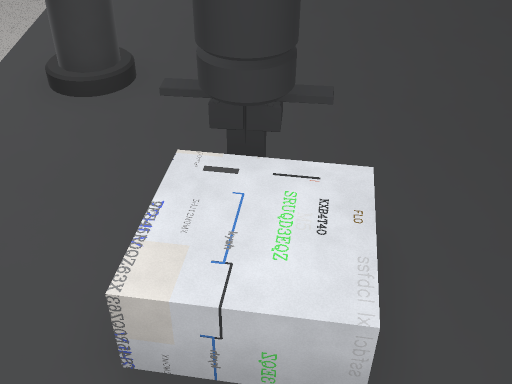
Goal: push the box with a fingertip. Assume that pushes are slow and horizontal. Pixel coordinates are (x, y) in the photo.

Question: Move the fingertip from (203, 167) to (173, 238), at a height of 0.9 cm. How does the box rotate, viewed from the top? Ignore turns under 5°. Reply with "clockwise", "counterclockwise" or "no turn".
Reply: counterclockwise
